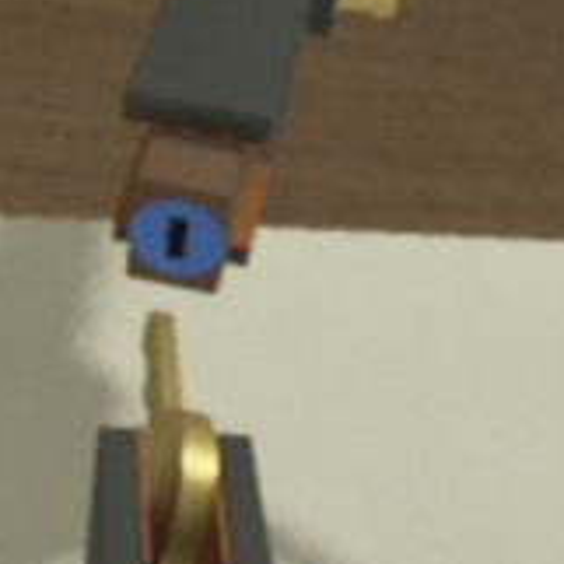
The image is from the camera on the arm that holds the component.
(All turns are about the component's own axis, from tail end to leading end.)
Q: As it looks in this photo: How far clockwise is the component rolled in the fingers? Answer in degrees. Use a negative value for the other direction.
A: 12

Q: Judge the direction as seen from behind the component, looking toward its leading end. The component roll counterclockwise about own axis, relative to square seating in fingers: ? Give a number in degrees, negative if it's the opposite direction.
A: -12
